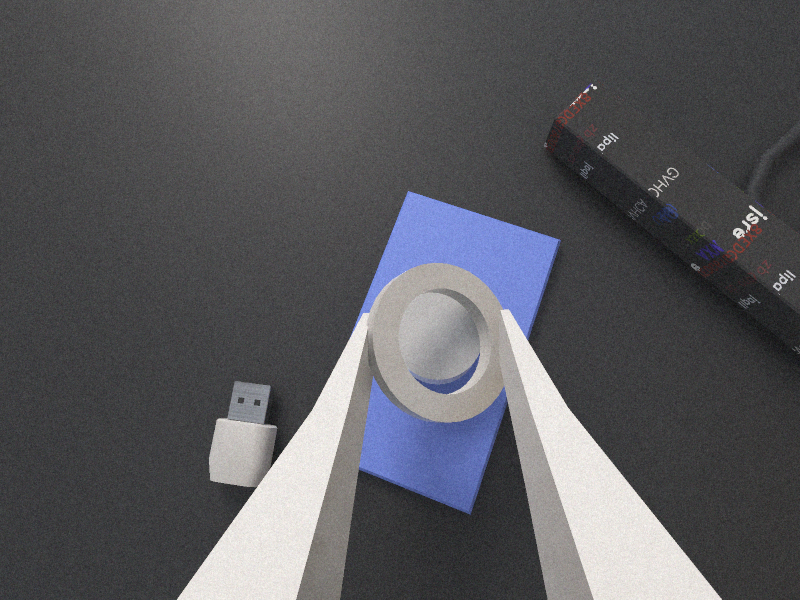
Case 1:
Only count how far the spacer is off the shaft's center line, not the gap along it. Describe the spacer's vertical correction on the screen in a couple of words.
Move it up

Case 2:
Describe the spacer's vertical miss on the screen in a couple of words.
Too far down

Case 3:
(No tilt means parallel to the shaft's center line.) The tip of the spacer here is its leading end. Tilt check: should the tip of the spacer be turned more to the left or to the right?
right

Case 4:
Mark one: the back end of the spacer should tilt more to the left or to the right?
left

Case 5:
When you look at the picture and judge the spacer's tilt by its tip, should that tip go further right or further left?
The tip should go further right.
